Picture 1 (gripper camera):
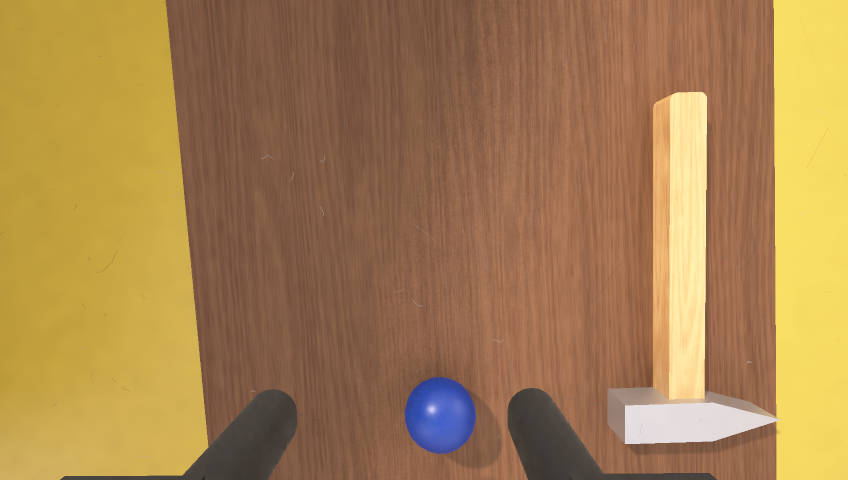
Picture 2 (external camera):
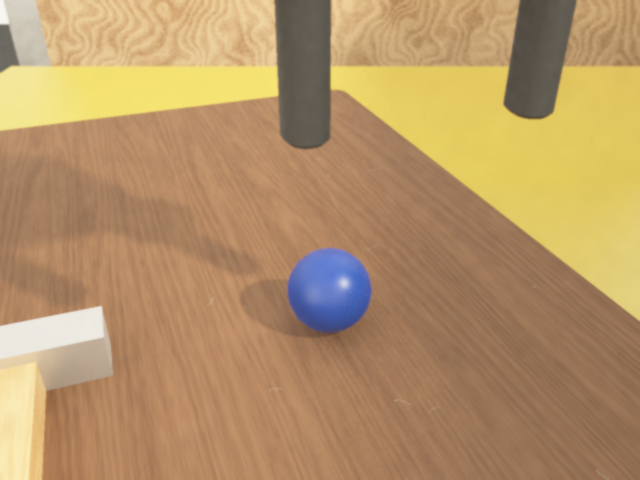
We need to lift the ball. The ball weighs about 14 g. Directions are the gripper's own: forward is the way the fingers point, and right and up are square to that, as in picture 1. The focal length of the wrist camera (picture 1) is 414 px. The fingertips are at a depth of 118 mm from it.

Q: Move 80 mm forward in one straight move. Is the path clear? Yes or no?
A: Yes
